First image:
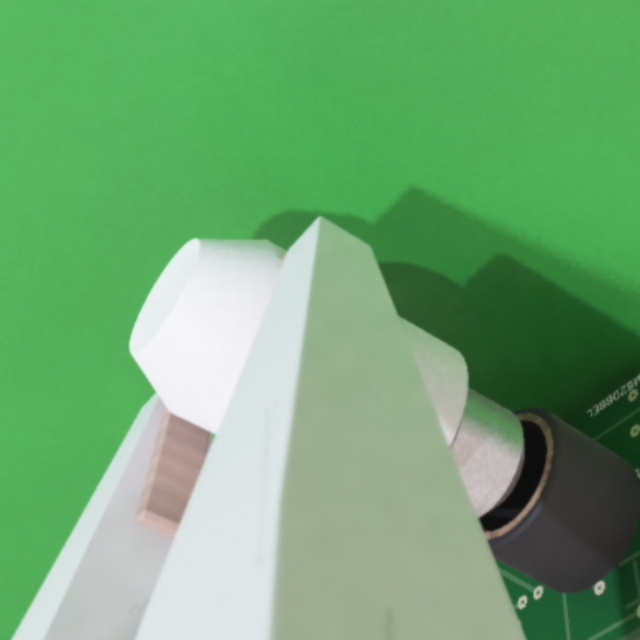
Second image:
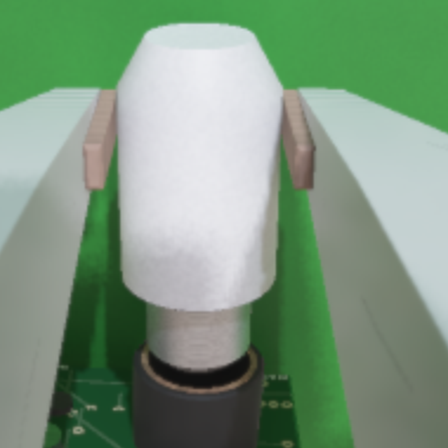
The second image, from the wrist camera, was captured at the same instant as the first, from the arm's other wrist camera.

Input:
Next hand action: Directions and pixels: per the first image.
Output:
It's lined up and straight, so guide it straight in.
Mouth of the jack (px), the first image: (504, 474)
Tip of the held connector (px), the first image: (496, 471)
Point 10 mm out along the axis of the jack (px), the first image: (446, 441)
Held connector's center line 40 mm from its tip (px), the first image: (230, 330)
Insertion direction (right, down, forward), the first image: [0.75, 0.51, 0.43]
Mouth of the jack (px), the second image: (199, 359)
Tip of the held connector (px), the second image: (198, 352)
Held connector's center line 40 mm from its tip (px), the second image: (199, 98)
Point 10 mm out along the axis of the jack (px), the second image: (202, 302)
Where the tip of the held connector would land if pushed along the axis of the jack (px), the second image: (198, 359)
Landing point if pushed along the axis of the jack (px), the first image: (503, 475)
